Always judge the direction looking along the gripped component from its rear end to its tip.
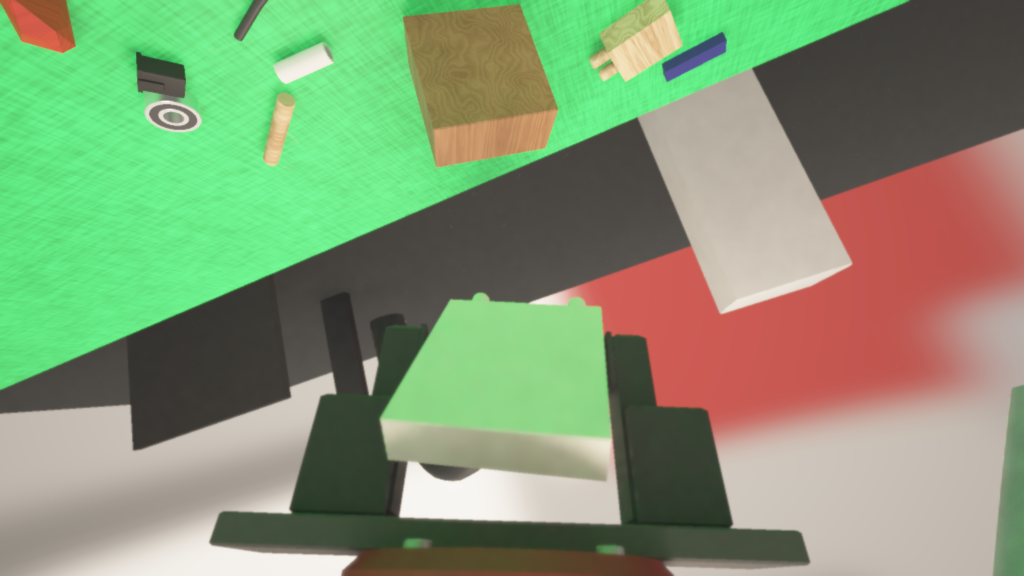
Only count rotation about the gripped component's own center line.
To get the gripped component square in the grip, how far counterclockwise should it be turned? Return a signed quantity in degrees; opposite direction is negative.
-4
